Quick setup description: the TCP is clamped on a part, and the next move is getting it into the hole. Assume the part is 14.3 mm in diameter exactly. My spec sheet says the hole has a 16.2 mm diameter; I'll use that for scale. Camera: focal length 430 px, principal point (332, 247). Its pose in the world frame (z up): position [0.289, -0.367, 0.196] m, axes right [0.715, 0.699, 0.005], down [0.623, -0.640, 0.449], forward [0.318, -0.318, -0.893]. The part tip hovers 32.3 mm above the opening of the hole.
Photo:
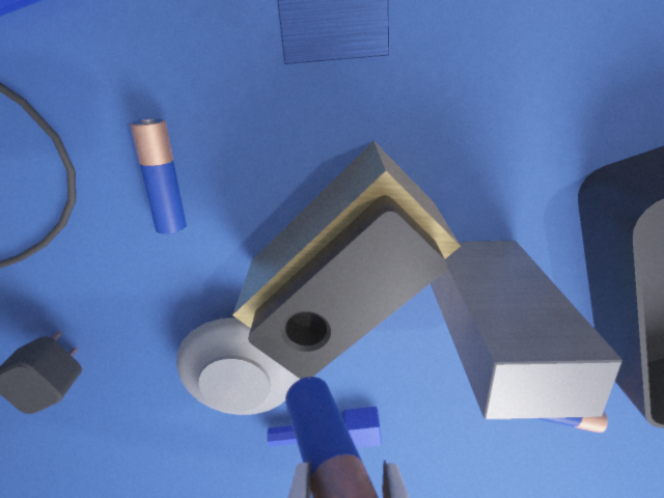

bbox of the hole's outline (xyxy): [284, 314, 326, 348]

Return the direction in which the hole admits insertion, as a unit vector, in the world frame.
[0.00, 0.00, -1.00]

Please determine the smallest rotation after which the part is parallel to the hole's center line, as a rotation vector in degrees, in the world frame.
[17, -7, 0]
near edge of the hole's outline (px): (307, 314)
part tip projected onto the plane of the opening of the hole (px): (311, 331)

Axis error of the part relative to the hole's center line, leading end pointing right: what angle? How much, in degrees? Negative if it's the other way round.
-15.6
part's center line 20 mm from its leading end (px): (324, 441)

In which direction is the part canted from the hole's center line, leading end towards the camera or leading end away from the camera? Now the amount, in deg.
8.8° away

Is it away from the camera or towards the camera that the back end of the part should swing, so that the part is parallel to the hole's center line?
away
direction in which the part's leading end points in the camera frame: [-0.28, -0.32, 0.91]
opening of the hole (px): (305, 331)
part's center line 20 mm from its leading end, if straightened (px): (303, 450)

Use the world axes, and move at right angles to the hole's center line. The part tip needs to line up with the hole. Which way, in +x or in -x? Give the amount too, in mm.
1.3 mm -x
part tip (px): (307, 395)
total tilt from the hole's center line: 17.9°
